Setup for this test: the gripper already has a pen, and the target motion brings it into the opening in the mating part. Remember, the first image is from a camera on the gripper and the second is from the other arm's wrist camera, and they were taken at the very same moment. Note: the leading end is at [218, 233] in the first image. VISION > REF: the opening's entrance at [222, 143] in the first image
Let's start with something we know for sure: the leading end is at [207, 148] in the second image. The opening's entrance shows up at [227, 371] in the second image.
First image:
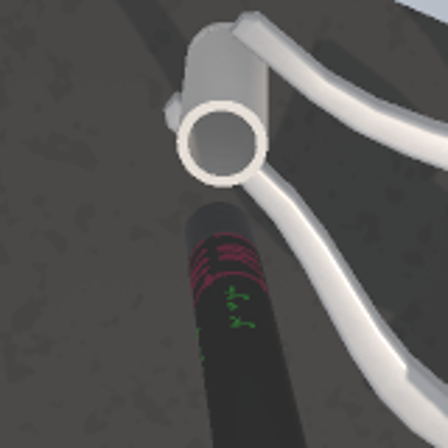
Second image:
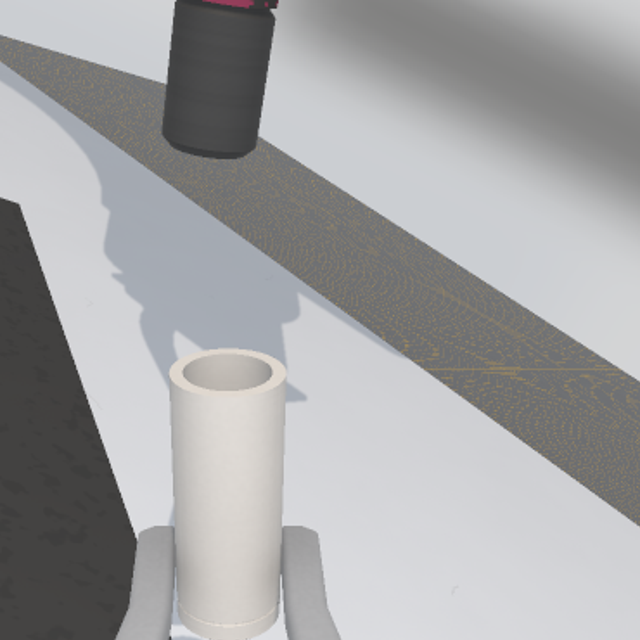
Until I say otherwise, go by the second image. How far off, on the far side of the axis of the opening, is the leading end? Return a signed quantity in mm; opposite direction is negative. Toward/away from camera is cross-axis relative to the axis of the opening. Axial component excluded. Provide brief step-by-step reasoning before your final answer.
The second image: leading end at [207, 148], opening at [227, 371]
The first image: leading end at [218, 233], opening at [222, 143]
Let g be the gap along the axis, d the offset away from the second image's camera, and s the offset to the right in the second image
s ≈ -2.1 mm
In the second image it looks 24.1 mm out along the axis: 0.91 g + 0.41 d = 24.1
In the first image it looks 0.3 mm across the axis (right is positive): -0.82 d + 0.57 s = 0.3
Solving: g = 27.3 mm, d = -1.8 mm
=> -1.8
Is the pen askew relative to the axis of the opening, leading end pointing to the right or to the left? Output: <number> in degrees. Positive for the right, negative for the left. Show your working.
Leading end at [207, 148]
10 mm back along its center line: [220, 50]
If it were straight, that would be at [206, 49]
The difference has a component of 13.8 px to the right
At about 9.63 px/mm, that's 13.8 / 9.63 = 1.4 mm
Its tail end leans asin(1.4 / 10) = 8° that way, so its leading end points to the left
=> -8
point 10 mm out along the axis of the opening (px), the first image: [220, 169]
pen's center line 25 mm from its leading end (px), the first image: [230, 294]
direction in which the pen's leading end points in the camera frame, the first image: [-0.13, -0.51, 0.85]
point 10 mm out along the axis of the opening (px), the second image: [227, 294]
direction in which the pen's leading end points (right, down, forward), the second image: [-0.14, 0.85, 0.52]
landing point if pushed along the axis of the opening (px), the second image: [210, 377]
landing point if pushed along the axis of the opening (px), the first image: [223, 160]
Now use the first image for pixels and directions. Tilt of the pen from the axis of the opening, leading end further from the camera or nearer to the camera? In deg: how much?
7° further
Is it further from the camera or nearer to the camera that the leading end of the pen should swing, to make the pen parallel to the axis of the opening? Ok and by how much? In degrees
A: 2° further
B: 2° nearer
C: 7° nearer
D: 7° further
C
